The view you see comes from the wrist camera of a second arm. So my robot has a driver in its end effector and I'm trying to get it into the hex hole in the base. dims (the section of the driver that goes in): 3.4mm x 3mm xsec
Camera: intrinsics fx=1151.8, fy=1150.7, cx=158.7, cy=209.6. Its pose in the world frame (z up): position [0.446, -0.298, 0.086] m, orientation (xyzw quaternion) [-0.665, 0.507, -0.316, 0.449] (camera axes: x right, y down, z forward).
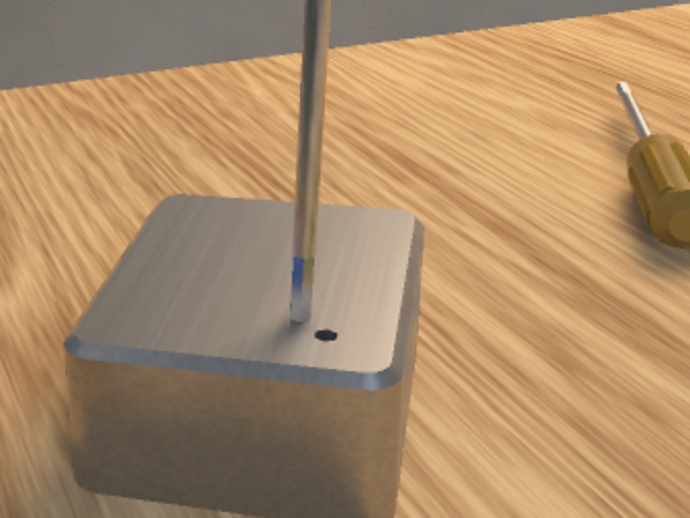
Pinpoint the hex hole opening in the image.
(325, 335)
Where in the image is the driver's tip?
(300, 318)
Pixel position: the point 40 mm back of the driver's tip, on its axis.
(315, 45)
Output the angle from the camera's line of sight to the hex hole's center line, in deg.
60 deg
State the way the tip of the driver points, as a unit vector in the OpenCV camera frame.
[-0.01, 0.95, 0.31]
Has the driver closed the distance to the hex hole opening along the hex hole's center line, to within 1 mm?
Yes
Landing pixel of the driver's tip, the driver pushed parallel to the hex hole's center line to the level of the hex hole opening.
(300, 320)
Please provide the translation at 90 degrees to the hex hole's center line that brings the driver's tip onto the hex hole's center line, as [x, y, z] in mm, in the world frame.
[-3.5, -4.3, 0.0]
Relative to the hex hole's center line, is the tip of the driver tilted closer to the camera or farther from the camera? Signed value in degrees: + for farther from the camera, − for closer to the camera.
-5
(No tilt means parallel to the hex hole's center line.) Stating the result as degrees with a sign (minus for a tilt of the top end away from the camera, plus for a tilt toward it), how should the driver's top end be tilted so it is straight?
+5°
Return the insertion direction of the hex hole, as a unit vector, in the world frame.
[0.00, 0.00, -1.00]
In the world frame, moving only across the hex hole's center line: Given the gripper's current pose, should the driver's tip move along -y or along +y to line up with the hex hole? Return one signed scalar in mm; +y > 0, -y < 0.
-4.3
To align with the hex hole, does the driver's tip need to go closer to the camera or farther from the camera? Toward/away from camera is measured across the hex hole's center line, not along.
Closer
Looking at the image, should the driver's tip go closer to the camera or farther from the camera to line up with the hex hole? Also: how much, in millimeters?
Closer, 4.1 mm
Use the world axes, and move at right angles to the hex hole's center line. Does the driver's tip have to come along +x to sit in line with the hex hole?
No
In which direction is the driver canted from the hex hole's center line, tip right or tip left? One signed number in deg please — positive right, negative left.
-2
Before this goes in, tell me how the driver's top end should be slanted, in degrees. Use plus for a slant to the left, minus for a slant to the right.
+2°
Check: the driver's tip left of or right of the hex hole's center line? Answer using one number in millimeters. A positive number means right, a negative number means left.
-3.7
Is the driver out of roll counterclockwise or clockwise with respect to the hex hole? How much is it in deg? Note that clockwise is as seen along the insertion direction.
Hard to tell from this view: somewhere between 19 deg clockwise and 21 deg counterclockwise. A closer look or another angle would help.
